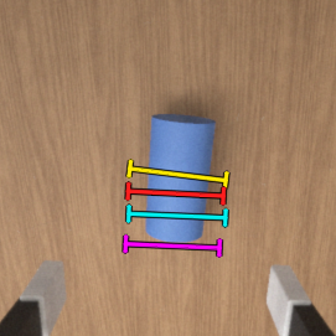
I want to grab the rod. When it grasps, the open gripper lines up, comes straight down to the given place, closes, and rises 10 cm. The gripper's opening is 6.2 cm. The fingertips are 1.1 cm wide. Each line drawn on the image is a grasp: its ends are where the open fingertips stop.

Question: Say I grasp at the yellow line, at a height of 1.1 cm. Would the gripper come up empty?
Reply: No.
